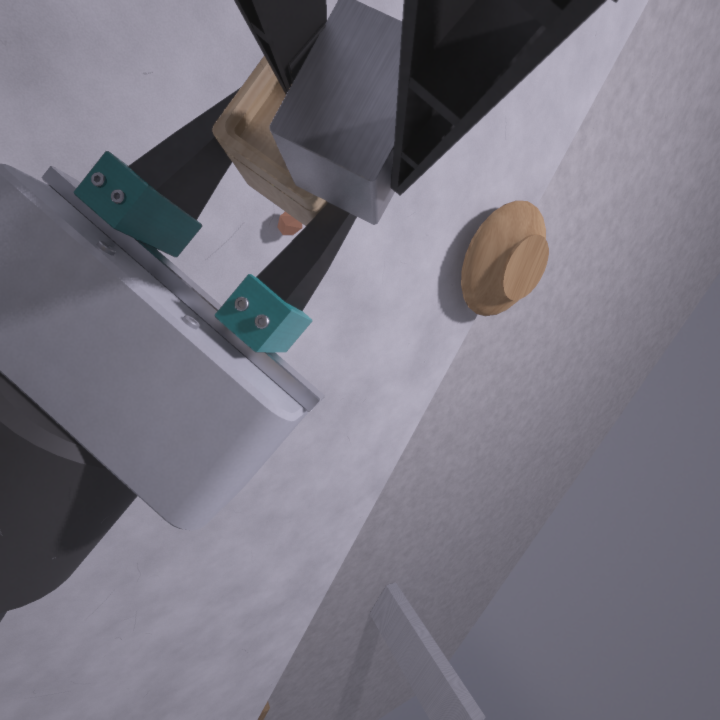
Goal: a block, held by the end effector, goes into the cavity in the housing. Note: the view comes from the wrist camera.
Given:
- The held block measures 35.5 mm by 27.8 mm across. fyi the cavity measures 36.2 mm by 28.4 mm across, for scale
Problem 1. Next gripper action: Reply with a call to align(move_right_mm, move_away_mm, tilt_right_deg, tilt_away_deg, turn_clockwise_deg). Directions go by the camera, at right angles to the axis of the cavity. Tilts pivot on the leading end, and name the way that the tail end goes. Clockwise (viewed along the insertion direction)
align(-15.4, 18.3, 2, -1, 7)
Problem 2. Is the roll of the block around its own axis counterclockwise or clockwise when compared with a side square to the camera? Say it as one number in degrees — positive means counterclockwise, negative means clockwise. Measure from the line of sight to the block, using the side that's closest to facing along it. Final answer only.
-34
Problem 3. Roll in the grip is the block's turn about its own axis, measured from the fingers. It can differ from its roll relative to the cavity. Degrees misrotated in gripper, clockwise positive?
-12°
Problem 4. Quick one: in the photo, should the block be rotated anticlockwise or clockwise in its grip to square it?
It should be rotated clockwise in its grip.
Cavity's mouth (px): [302, 105]
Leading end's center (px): [363, 151]
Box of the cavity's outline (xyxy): [229, 29, 377, 181]
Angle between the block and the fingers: 4°
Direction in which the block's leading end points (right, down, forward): [0.06, 0.04, 1.00]
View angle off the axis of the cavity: 37°
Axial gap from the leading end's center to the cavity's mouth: 2.1 mm
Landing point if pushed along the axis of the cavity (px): [363, 155]
